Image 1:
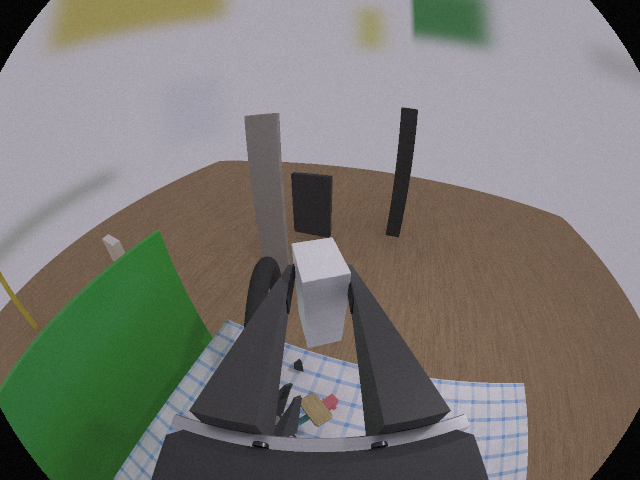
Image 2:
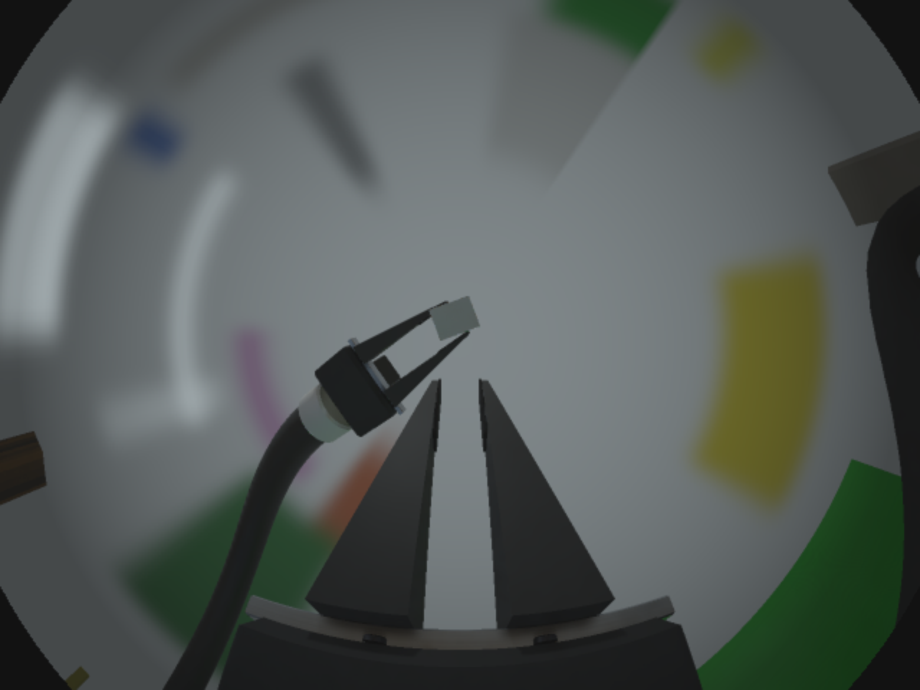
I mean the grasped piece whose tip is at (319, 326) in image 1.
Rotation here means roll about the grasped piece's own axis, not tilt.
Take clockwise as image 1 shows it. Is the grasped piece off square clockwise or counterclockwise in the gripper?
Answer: Counterclockwise

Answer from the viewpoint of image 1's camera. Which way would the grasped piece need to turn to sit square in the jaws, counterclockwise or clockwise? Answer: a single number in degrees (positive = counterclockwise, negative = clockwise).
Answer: -15

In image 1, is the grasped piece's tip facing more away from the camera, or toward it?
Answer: Away

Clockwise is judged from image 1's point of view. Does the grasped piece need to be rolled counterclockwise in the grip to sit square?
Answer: No

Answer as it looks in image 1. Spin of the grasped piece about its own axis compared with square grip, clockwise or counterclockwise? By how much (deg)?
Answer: Counterclockwise, 15 deg
